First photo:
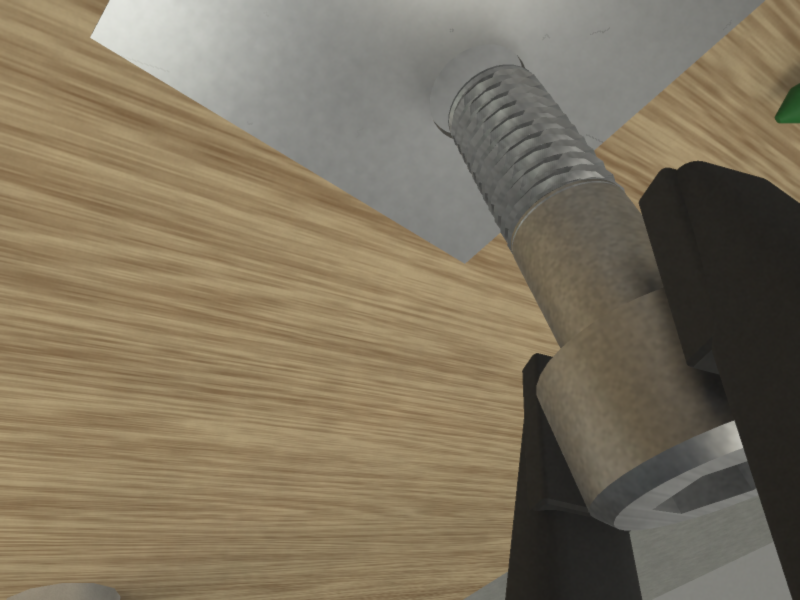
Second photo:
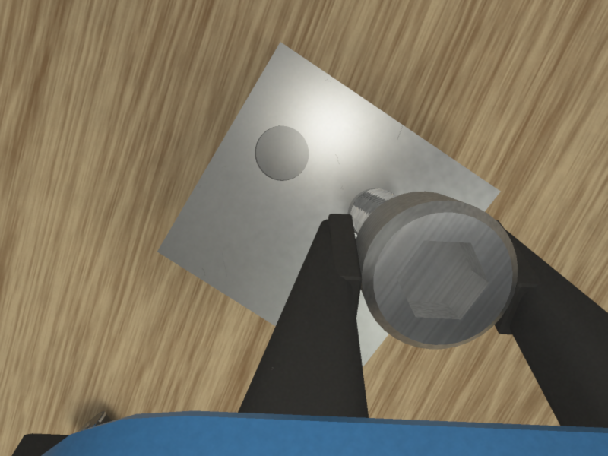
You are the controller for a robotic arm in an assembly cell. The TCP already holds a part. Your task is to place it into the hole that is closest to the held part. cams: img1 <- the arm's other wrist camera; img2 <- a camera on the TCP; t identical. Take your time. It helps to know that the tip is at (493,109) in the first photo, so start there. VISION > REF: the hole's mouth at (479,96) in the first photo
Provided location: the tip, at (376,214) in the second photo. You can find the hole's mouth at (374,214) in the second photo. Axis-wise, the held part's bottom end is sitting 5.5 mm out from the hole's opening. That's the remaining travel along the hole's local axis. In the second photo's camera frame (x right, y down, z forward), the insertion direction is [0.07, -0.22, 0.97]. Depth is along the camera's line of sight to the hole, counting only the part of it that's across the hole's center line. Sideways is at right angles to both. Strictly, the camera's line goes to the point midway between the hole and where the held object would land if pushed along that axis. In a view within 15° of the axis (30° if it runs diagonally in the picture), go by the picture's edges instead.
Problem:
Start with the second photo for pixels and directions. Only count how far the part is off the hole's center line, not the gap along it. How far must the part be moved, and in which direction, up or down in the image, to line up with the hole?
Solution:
1.3 mm down
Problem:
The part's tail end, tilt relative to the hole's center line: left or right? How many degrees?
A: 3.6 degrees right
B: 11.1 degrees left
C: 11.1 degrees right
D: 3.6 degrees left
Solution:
A
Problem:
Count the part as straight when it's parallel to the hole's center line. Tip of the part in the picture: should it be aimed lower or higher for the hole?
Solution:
higher
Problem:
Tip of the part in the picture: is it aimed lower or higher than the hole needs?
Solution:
lower
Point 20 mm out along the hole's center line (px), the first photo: (513,148)
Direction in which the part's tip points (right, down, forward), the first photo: [-0.23, -0.75, 0.62]
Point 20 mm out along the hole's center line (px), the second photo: (380,226)
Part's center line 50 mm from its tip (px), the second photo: (408,246)
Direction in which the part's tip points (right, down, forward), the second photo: [0.01, -0.18, 0.98]
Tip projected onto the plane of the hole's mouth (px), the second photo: (374,211)
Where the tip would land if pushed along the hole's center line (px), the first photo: (484,96)
